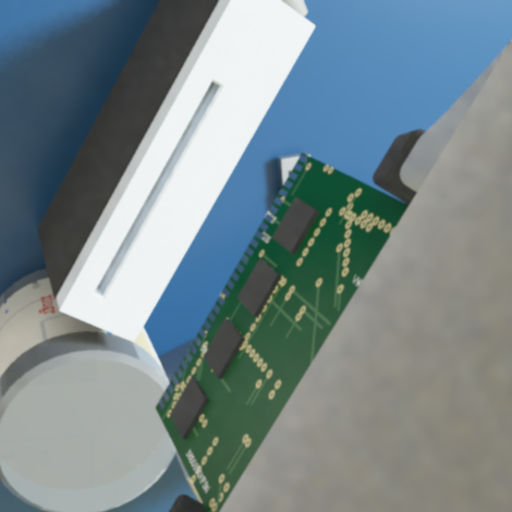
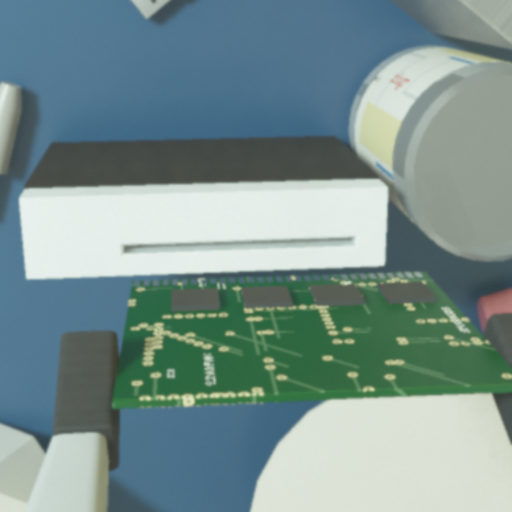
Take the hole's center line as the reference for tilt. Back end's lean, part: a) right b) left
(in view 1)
a

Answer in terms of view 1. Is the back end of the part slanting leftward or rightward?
It slants rightward.

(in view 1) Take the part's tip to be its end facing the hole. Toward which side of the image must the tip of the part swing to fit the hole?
Right

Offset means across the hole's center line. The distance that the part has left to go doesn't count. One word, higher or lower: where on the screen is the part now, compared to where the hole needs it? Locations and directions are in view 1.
lower

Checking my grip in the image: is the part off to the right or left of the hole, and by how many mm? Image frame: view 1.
Right, 5 mm

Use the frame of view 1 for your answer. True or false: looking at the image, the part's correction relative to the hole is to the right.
False
